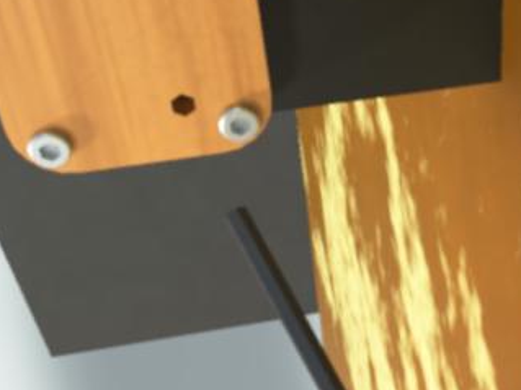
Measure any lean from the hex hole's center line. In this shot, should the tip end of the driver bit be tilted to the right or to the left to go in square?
It should be tilted to the right.
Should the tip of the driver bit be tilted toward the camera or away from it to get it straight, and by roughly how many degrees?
Away from the camera, 30°
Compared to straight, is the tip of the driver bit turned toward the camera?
Yes
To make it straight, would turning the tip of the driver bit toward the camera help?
No
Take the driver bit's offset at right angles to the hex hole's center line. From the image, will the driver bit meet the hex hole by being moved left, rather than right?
Yes
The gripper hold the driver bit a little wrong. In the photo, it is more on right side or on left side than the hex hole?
Right side
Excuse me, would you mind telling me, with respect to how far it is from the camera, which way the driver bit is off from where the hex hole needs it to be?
Too near the camera
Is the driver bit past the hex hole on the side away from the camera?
No
